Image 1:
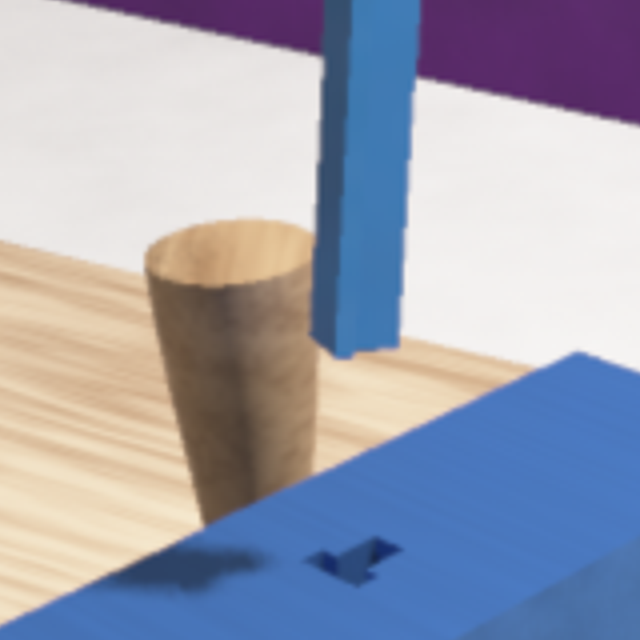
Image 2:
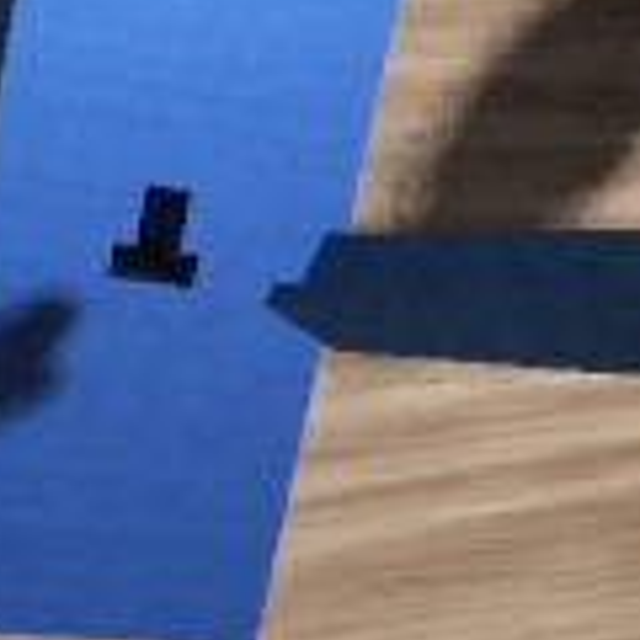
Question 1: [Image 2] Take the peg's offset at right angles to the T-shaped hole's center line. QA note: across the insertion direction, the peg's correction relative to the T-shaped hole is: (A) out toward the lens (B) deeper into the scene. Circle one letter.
A
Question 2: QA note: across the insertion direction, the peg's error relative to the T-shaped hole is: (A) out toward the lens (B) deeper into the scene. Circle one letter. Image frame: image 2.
B
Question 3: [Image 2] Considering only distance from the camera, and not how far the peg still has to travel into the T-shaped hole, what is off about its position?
It is too far from the camera
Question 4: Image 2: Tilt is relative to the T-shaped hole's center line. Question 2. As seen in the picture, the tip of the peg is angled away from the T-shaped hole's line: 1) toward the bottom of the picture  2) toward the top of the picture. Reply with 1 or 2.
1
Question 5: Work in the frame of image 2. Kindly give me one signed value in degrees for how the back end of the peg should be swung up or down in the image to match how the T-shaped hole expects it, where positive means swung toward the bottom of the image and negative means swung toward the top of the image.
+9°
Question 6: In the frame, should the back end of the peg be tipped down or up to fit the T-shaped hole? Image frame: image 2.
down
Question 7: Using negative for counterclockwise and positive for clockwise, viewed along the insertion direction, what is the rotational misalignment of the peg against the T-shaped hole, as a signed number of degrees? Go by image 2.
+22°
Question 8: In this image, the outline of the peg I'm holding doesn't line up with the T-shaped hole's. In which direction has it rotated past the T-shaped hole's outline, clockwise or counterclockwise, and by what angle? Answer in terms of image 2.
Clockwise, 22°.
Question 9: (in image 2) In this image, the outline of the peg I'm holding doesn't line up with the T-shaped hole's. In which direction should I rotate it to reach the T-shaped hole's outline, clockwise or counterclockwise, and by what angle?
Counterclockwise, 22°.
